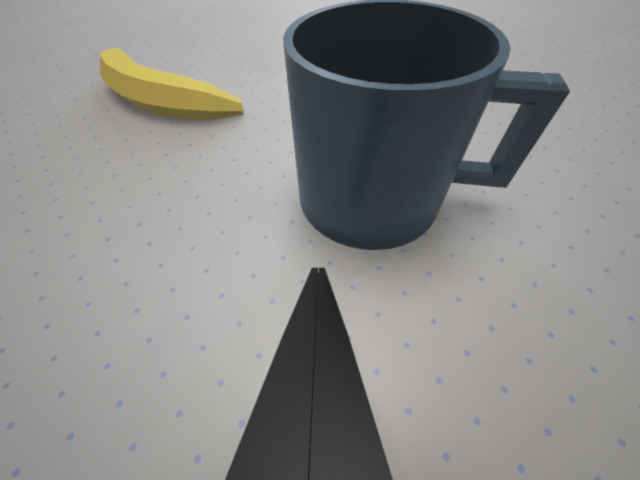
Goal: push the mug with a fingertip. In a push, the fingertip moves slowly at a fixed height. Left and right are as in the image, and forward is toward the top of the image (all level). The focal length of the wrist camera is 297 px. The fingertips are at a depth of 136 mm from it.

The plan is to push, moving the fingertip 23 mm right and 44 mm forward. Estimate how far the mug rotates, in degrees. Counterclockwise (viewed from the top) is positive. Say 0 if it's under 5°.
0
